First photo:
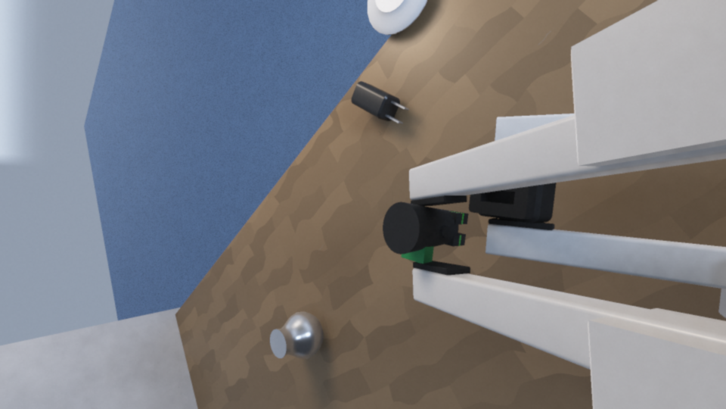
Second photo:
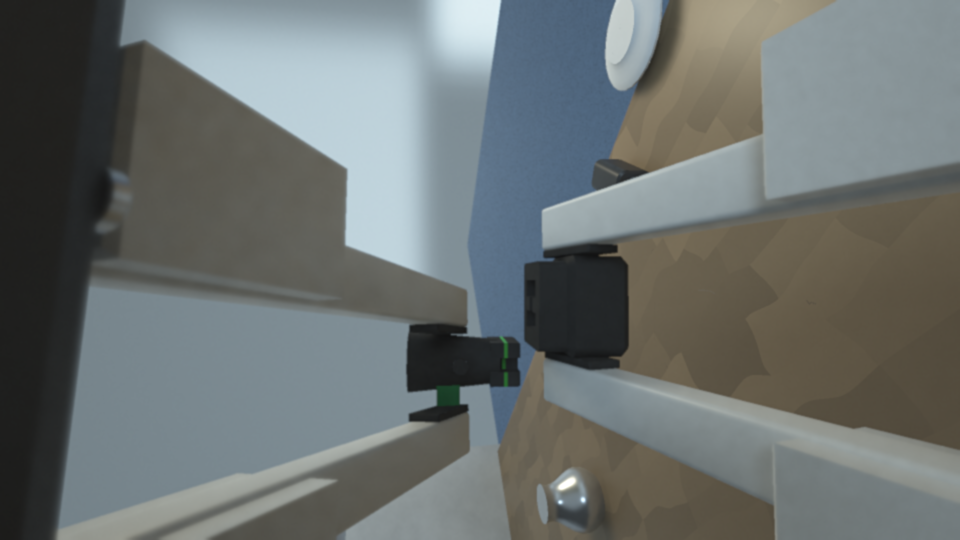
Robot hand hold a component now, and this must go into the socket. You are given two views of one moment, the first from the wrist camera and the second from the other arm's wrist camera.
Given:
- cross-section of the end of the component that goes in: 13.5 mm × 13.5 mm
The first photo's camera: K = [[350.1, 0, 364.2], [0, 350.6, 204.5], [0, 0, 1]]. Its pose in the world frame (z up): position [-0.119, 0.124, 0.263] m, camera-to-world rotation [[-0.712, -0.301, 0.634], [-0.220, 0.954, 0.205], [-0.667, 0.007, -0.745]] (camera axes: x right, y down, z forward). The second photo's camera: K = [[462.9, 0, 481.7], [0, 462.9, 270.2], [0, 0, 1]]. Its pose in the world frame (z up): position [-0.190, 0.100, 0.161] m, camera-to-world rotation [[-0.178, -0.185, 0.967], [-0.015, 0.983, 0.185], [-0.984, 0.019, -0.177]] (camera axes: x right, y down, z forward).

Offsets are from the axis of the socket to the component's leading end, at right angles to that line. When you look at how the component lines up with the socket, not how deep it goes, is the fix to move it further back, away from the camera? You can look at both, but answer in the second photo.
No
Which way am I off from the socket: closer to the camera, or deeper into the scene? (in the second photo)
Deeper into the scene.
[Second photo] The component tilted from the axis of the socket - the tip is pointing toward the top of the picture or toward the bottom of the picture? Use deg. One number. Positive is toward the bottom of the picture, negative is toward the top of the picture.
0
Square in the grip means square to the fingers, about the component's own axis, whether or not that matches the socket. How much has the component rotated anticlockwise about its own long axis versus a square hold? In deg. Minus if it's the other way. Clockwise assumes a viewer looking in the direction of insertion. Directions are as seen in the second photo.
-10
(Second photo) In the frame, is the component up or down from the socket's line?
It's down from the line in the frame.
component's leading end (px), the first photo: (453, 226)
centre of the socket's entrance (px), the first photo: (498, 185)
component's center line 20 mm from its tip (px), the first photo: (424, 227)
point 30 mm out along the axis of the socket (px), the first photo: (455, 179)
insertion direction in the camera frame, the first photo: [0.74, 0.03, 0.68]
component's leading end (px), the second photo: (517, 360)
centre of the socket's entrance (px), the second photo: (530, 304)
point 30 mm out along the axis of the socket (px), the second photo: (424, 304)
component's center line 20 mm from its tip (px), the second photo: (454, 361)
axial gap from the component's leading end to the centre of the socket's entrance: 1.2 mm
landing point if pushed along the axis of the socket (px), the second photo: (520, 360)
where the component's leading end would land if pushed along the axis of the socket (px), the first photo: (455, 226)
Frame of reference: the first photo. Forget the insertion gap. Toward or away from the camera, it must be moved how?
Toward the camera
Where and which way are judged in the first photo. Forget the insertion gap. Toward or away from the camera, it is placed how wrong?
Too far away from the camera
